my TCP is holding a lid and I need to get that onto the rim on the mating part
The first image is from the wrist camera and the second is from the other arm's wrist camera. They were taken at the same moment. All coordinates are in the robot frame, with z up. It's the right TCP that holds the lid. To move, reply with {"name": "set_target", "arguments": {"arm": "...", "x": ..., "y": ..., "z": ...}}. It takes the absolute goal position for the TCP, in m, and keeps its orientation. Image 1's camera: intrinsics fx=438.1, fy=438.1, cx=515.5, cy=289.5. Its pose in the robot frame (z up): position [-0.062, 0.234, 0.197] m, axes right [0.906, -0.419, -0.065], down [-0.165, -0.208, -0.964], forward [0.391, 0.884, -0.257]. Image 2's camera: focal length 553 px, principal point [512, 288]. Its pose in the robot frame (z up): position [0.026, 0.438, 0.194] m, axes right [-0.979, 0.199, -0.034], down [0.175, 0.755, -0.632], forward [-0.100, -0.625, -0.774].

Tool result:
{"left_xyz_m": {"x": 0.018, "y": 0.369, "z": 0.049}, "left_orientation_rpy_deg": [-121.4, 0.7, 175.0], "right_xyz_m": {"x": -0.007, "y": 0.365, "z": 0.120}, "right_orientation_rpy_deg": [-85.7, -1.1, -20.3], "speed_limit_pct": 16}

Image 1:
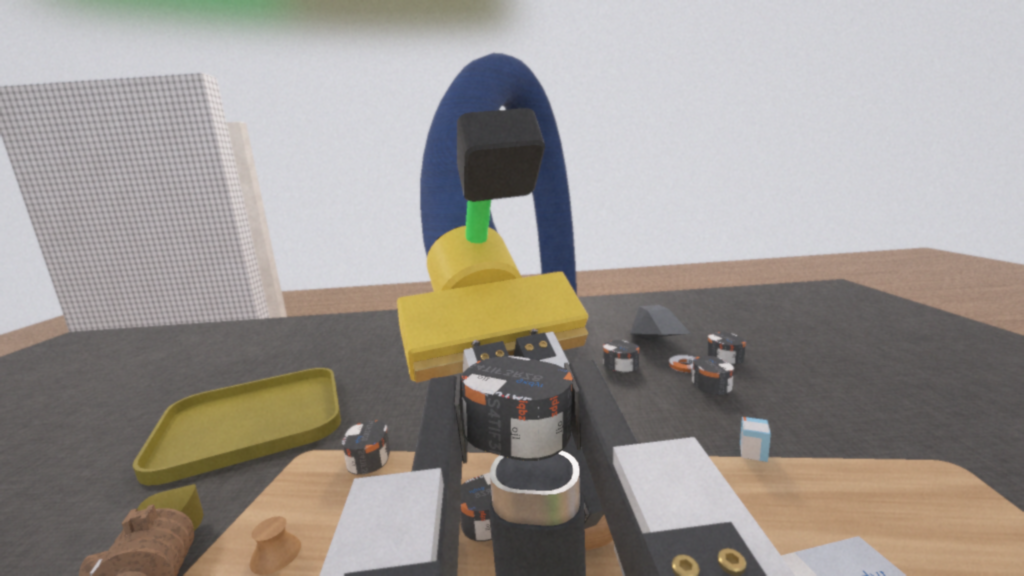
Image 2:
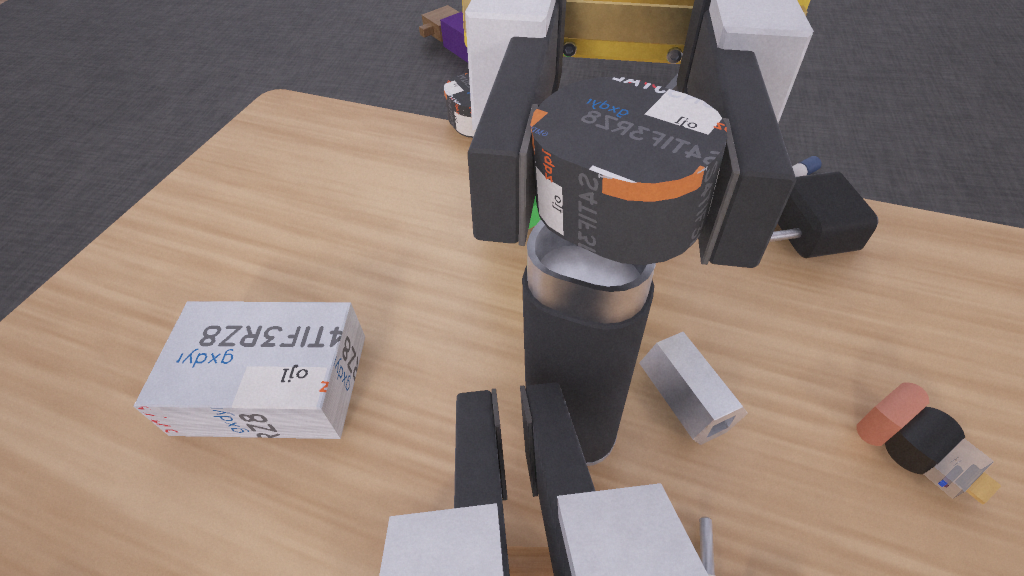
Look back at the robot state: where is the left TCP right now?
{"x": 0.018, "y": 0.369, "z": 0.049}

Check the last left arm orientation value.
[-121.4, 0.7, 175.0]

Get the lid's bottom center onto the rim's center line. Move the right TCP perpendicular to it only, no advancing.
{"name": "set_target", "arguments": {"arm": "right", "x": -0.003, "y": 0.362, "z": 0.120}}
